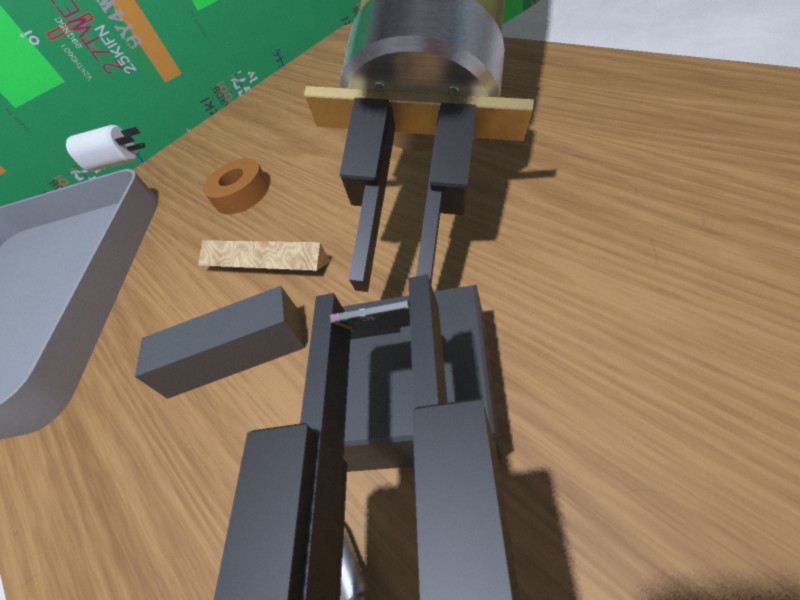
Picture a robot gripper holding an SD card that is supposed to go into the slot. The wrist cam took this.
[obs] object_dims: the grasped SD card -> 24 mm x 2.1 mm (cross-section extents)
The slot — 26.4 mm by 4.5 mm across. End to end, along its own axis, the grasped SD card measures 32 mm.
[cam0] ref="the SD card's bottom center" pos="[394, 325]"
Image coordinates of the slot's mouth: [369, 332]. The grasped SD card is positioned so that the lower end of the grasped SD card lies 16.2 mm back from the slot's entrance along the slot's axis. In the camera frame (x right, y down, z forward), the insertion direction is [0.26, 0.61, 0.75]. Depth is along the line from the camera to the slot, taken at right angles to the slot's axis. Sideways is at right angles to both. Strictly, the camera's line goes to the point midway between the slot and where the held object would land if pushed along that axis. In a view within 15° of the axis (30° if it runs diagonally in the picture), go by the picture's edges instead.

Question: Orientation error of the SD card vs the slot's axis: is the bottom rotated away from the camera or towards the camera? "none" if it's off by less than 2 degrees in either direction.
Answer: away
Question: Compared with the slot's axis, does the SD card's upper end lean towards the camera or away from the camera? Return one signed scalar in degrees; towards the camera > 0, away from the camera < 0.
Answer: 25
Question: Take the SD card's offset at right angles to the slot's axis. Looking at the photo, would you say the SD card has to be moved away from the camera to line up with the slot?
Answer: Yes
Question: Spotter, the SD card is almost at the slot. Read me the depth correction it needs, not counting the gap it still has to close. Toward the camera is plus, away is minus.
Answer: -16.1 mm
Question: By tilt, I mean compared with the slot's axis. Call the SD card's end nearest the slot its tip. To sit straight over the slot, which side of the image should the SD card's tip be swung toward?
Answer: Left
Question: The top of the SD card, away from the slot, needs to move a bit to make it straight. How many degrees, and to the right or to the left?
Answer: 10° to the right
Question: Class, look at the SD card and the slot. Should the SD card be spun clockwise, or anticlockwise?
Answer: clockwise
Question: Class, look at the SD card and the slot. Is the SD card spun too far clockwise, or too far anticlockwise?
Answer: anticlockwise
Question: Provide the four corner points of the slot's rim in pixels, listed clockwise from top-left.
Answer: [339, 332], [400, 323], [400, 332], [338, 341]
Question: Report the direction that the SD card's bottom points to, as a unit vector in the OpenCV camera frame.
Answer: [0.23, 0.19, 0.95]
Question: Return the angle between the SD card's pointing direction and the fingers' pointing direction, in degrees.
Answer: 63
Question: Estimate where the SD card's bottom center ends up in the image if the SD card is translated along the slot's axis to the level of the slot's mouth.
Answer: [406, 349]
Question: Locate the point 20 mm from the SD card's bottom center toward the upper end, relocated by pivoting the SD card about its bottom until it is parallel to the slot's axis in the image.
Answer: [378, 291]
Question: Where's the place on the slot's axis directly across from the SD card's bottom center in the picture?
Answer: [356, 308]
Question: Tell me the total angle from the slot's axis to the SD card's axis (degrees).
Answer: 27
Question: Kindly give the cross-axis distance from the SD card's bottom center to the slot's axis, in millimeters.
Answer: 18.8
